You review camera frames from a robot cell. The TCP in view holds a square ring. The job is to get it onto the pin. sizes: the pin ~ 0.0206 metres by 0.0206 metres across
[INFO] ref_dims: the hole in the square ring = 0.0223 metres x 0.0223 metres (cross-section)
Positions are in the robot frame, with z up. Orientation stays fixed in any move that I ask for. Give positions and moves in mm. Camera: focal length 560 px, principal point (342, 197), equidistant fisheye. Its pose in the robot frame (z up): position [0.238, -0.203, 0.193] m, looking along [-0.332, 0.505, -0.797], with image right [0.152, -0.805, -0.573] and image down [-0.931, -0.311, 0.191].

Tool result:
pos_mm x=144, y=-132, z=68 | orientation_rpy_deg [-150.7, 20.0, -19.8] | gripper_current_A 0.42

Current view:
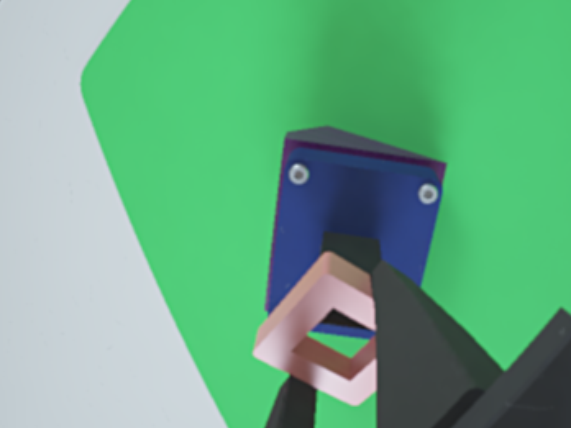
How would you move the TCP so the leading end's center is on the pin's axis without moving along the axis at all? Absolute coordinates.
x=147, y=-132, z=68
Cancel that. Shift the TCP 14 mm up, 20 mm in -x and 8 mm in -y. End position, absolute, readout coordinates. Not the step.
x=124, y=-140, z=82
